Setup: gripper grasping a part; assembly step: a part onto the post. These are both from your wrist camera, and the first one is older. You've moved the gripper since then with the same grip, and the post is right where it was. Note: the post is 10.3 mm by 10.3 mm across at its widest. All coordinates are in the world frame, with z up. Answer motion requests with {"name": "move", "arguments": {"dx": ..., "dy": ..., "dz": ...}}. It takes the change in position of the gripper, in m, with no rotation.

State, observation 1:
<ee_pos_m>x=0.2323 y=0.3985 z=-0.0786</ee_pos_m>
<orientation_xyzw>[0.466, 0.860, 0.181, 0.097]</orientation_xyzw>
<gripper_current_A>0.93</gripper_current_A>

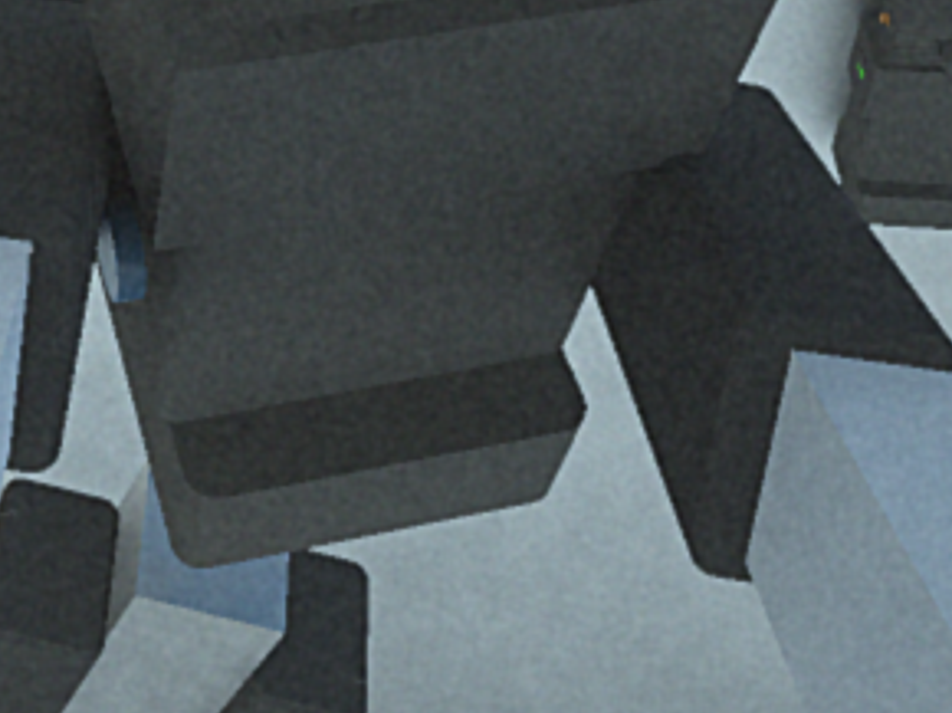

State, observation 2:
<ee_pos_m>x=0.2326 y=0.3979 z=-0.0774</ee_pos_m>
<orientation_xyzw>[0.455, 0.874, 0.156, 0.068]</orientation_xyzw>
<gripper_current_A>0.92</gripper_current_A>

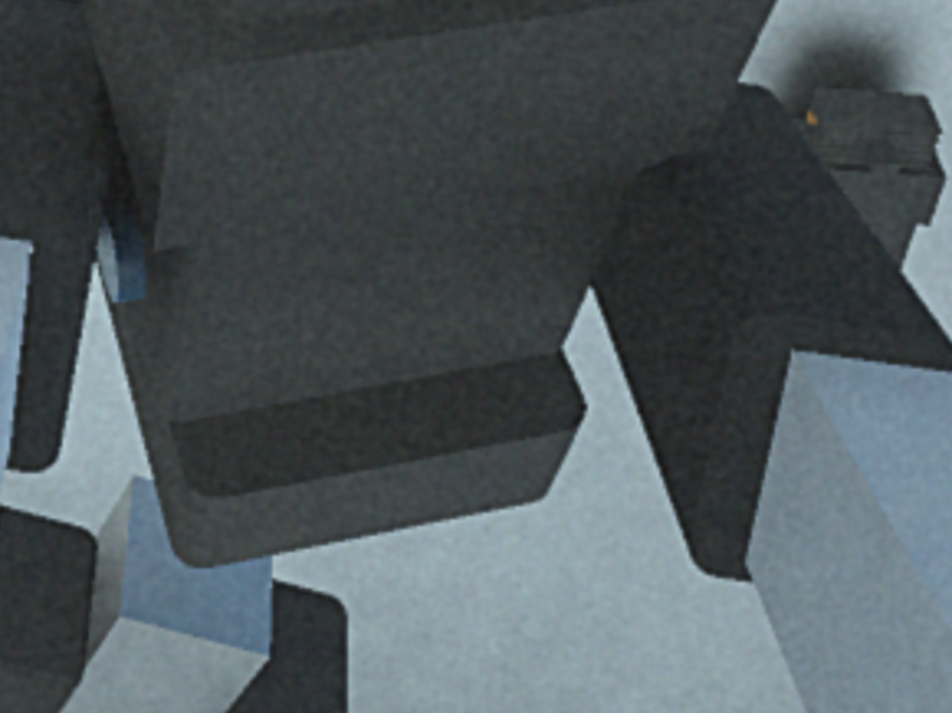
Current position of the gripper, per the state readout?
x=0.2326 y=0.3979 z=-0.0774
